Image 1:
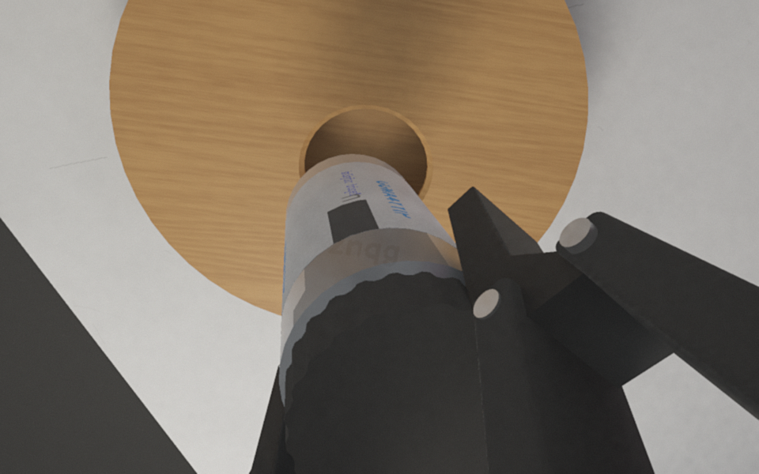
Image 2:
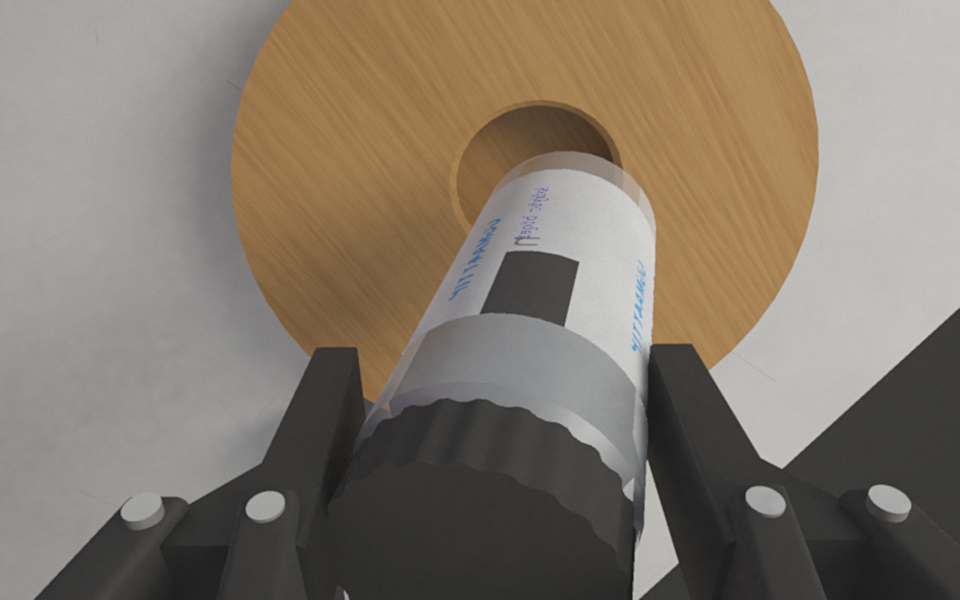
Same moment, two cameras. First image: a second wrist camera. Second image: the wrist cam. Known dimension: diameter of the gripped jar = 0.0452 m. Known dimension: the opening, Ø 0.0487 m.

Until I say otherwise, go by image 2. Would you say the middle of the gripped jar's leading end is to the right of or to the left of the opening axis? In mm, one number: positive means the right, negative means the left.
6
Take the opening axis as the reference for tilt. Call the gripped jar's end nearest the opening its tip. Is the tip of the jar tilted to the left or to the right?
The tip is tilted to the right.
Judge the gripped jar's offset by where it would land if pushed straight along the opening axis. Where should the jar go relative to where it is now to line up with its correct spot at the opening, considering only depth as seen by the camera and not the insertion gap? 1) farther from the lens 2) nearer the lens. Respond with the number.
2
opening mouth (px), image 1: x=365, y=170
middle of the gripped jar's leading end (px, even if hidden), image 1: x=351, y=217
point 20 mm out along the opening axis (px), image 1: x=364, y=193
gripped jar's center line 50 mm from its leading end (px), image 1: x=370, y=274
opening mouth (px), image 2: x=536, y=187
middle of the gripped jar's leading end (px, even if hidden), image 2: x=568, y=230
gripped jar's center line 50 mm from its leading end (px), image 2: x=538, y=335
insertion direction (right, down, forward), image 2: [0.00, -0.51, 0.86]
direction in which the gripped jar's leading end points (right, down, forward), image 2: [0.23, -0.51, 0.83]
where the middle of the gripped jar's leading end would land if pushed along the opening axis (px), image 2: x=557, y=188
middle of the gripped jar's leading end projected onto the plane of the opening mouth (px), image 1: x=354, y=180
